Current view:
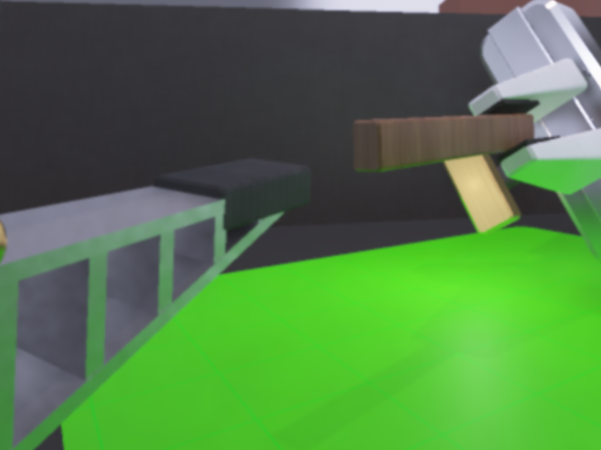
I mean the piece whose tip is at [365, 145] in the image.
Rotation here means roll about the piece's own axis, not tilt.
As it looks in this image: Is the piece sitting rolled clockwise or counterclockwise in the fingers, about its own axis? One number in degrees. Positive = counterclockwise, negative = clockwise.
-29

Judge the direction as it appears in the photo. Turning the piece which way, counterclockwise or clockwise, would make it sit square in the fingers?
Counterclockwise

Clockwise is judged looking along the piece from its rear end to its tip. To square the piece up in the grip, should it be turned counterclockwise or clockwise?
Clockwise
